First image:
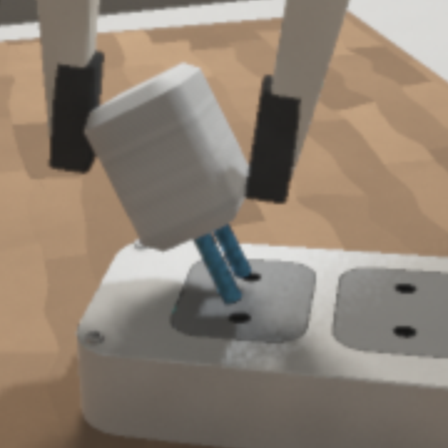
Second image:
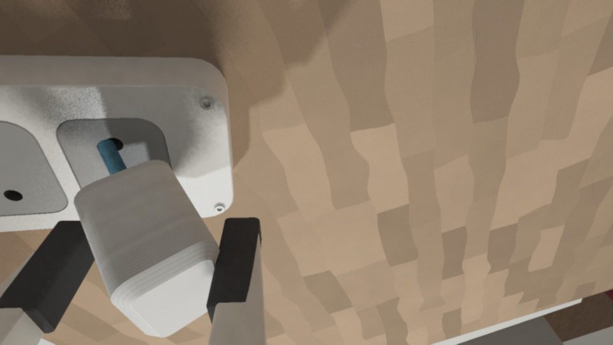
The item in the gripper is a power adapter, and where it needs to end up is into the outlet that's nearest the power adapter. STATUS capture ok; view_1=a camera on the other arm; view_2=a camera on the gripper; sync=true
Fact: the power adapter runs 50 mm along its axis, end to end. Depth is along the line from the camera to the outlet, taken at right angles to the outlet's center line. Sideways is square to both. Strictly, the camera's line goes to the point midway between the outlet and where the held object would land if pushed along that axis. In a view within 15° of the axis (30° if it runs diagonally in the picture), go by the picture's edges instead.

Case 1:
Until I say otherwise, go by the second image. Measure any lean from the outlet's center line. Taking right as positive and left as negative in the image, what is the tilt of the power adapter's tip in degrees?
-29°
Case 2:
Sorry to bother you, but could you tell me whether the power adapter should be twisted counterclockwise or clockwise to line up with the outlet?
Clockwise
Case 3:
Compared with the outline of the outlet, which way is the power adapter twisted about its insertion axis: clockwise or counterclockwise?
It's twisted counterclockwise.
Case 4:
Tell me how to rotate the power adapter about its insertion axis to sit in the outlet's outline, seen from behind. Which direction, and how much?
Clockwise, 4 degrees
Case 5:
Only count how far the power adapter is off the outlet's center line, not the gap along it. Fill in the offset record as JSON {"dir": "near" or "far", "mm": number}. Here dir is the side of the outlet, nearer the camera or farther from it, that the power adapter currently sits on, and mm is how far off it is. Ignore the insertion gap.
{"dir": "near", "mm": 5}
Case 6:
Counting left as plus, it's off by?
2 mm
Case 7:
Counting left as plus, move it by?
-2 mm
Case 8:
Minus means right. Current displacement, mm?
2 mm
